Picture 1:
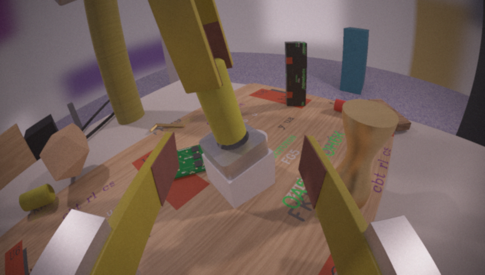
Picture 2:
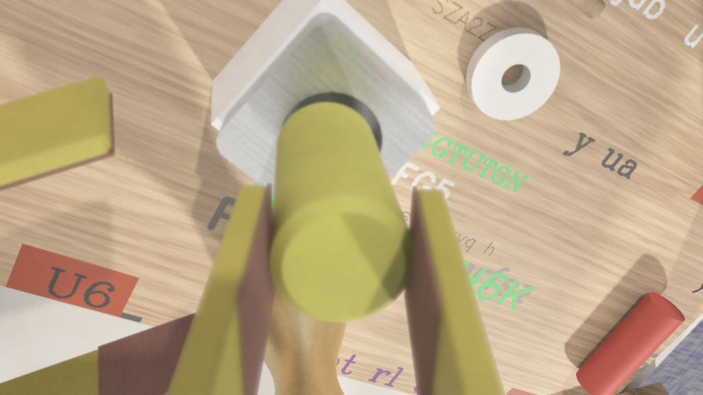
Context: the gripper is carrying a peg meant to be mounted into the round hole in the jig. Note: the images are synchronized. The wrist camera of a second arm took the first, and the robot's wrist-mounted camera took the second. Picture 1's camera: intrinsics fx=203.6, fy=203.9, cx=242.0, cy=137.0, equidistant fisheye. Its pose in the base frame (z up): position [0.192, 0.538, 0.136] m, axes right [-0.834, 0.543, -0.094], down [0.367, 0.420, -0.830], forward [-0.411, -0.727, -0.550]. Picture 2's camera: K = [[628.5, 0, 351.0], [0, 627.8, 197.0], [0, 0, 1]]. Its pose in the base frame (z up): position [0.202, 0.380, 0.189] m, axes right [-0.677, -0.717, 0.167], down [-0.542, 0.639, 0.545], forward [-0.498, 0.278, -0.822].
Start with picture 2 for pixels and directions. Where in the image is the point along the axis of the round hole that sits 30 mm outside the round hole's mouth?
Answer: (333, 194)

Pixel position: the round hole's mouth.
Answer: (331, 141)

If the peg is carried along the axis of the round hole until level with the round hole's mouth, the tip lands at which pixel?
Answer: (325, 142)

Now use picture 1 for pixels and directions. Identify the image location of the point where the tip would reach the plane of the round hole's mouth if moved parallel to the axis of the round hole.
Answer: (232, 139)

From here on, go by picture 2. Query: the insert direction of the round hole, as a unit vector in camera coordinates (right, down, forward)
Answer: [-0.04, -0.45, 0.89]

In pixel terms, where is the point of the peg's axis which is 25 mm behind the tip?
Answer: (331, 187)

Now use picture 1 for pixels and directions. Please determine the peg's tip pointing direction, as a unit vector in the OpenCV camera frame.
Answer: [0.26, 0.78, 0.57]

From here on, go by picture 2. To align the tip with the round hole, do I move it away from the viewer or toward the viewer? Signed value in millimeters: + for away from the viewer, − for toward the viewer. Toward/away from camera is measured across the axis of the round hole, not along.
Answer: -0.2

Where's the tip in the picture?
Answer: (325, 147)

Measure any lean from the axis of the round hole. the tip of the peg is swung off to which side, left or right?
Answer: left

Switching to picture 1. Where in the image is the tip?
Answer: (231, 136)

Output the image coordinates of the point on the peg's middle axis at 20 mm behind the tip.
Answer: (223, 114)

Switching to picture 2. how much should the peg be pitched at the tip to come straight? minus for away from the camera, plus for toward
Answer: +2°

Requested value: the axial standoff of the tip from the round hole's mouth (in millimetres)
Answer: 3.3

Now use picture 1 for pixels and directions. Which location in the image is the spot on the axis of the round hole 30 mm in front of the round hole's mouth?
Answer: (221, 106)

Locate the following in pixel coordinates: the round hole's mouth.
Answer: (232, 138)

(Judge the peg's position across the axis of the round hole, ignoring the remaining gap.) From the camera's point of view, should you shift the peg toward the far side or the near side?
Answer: The far side

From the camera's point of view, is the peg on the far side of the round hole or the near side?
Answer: The near side
